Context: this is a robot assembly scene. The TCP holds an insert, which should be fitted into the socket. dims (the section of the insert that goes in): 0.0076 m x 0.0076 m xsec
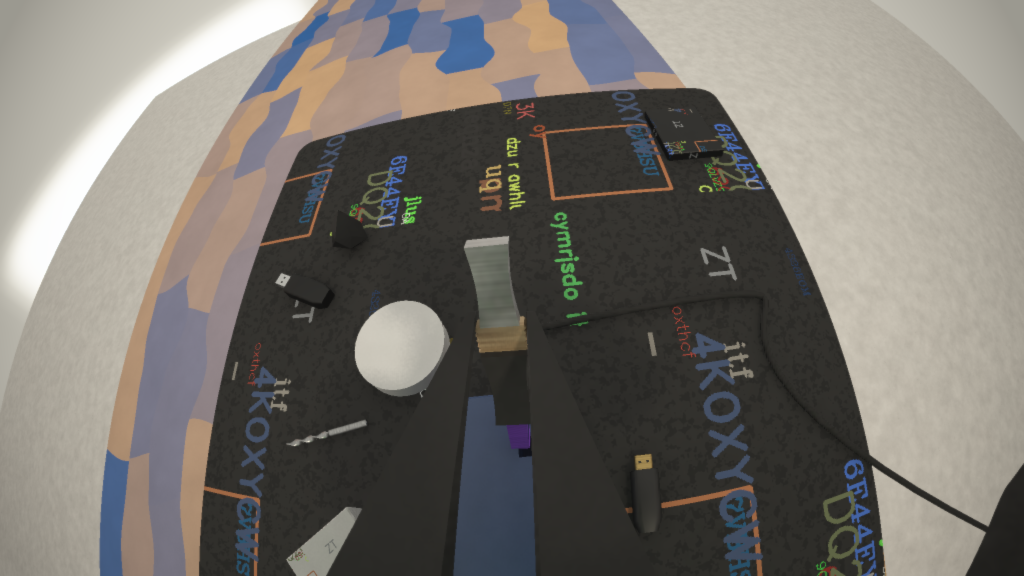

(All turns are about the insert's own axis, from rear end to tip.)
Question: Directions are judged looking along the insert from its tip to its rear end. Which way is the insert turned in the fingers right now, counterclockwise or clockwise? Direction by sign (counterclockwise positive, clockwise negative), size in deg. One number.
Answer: +3
